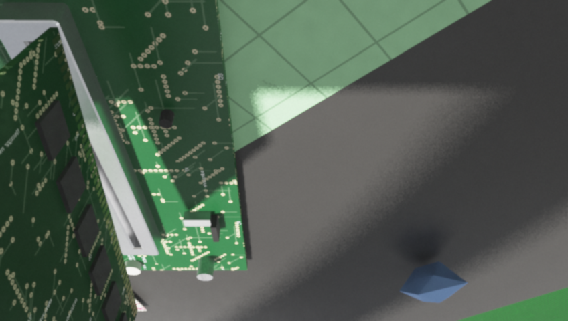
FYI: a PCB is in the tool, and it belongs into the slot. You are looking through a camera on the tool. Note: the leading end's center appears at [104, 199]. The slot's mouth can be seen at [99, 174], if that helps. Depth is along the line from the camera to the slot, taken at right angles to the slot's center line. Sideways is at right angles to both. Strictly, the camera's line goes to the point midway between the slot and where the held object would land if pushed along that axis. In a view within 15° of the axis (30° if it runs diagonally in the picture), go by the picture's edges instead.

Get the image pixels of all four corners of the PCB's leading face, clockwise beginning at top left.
[53, 37], [61, 38], [136, 304], [131, 304]
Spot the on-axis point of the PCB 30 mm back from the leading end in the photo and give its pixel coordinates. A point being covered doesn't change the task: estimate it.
[58, 292]
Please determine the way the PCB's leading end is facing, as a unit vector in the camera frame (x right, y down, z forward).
[0.01, -0.59, 0.81]
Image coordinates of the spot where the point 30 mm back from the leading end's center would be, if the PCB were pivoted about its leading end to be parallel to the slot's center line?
[72, 311]
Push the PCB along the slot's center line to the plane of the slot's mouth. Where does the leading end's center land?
[116, 156]
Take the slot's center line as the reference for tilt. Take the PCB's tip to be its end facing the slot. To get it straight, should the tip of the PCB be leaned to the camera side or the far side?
Lean it 13.8° to the camera side.
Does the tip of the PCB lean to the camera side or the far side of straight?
It leans to the far side, by 13.8°.
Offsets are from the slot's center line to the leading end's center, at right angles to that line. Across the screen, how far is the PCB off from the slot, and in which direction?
3.1 mm to the right
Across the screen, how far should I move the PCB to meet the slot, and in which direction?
3.1 mm to the left
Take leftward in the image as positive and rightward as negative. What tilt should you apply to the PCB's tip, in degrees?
7.2°
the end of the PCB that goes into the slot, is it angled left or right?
right
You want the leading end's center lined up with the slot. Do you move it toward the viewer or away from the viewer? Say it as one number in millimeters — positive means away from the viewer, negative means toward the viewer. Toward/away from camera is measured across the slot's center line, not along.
10.9
